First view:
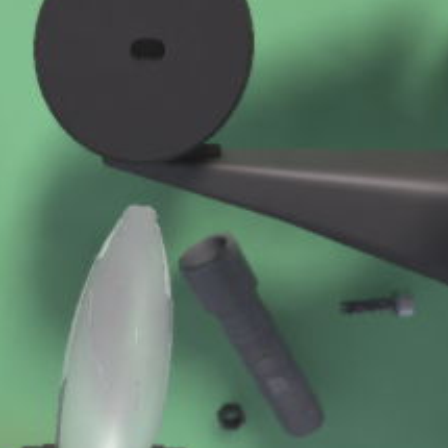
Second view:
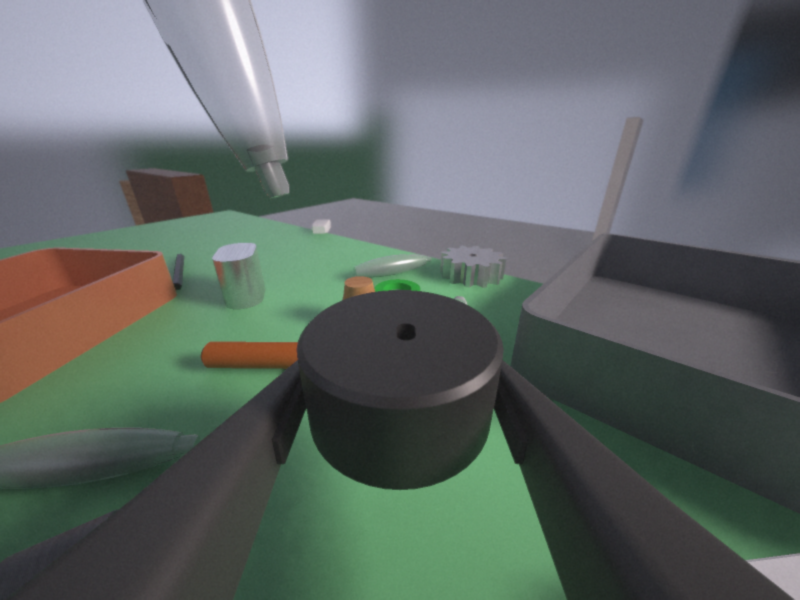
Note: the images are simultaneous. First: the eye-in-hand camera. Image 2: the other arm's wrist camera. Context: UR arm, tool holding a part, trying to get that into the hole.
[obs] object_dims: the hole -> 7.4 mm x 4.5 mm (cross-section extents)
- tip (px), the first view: (140, 211)
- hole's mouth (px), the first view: (147, 50)
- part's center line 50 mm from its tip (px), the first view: (106, 428)
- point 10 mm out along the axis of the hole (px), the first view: (147, 58)
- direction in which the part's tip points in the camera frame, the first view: [0.14, -0.74, 0.66]
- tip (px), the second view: (279, 195)
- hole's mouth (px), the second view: (405, 331)
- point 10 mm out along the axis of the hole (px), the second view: (406, 292)
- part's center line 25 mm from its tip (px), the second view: (216, 41)
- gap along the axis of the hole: 30.2 mm
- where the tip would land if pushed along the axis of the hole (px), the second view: (301, 330)
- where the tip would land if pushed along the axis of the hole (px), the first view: (140, 164)
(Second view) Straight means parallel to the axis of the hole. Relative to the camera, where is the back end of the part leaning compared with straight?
Away from the camera
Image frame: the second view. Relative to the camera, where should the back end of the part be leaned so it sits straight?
Toward the camera
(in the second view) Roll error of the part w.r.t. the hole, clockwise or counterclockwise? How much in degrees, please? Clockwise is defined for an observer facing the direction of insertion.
0°
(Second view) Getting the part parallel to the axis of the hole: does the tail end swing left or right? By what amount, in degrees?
right, 15°
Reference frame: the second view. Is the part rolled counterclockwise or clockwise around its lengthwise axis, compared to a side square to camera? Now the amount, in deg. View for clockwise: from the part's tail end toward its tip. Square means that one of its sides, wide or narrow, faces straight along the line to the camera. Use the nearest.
clockwise, 21°
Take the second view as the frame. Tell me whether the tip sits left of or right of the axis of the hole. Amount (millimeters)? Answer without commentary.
left, 23.9 mm
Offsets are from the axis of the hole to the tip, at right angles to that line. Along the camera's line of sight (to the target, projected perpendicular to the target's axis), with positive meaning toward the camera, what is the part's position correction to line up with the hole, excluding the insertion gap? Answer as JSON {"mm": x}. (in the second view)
{"mm": 4.7}
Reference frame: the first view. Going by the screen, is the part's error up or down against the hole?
The error is down on the screen.
